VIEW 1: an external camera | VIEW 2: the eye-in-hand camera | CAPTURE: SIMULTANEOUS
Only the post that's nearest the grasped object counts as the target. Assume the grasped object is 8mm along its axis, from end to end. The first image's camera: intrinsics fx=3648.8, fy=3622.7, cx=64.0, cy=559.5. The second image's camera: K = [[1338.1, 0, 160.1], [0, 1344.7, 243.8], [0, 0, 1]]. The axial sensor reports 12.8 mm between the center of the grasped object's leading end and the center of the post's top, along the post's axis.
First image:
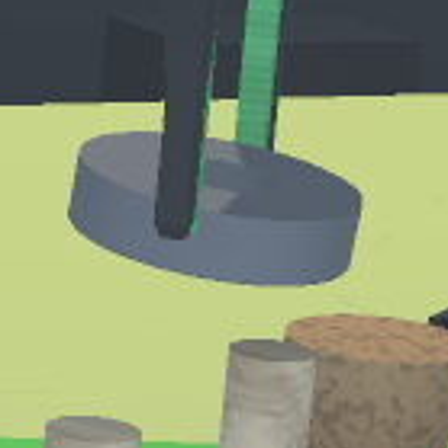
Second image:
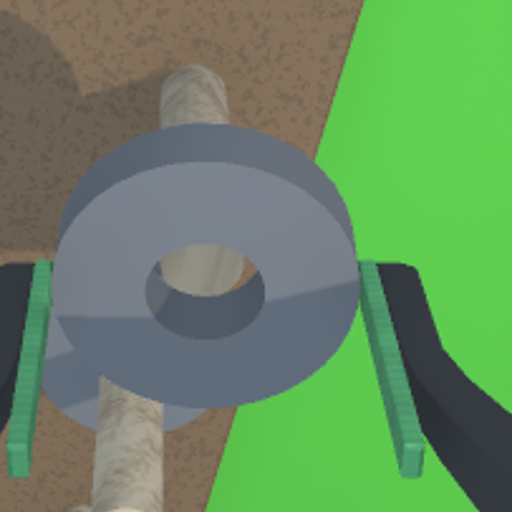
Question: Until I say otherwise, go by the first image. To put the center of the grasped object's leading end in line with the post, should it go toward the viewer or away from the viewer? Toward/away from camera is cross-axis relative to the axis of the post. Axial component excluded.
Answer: toward

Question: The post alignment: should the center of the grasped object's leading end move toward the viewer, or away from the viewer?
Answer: toward

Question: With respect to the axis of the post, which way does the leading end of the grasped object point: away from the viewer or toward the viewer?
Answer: away

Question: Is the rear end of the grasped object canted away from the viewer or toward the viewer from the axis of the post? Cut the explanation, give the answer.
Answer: toward

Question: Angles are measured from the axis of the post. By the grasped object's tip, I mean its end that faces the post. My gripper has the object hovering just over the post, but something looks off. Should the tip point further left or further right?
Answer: Further right.

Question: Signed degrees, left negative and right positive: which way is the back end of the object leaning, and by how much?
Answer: +5.2°
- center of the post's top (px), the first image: (272, 350)
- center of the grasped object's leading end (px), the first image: (208, 239)
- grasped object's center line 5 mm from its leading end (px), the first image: (216, 201)
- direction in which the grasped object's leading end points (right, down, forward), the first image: [-0.17, 0.92, 0.36]
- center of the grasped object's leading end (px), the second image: (205, 250)
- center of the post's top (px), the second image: (202, 263)
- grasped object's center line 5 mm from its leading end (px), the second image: (205, 275)
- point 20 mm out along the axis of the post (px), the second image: (206, 349)
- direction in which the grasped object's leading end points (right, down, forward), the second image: [0.04, -0.58, 0.81]
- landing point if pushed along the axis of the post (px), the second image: (202, 200)
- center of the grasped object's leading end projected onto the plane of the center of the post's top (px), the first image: (198, 339)

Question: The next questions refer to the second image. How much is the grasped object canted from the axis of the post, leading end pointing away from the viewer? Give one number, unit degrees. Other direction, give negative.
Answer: -5.5

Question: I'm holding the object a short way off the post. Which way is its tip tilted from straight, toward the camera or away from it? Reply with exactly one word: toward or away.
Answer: toward

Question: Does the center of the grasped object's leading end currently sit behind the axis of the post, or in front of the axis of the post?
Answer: in front

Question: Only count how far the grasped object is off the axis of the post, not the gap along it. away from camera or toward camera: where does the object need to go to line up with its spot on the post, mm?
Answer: away from camera, 9.4 mm
